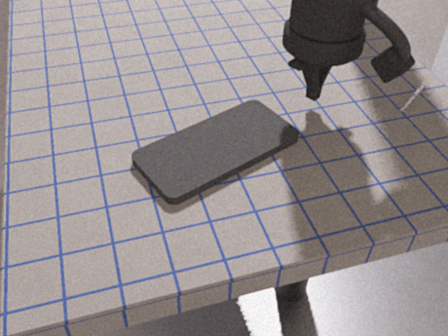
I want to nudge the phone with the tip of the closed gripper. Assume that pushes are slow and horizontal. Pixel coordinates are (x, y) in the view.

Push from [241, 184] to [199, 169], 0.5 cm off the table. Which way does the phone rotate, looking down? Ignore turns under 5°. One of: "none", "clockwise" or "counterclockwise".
clockwise

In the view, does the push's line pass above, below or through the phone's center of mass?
Below it

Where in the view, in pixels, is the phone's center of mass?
[217, 146]

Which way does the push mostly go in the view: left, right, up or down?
left
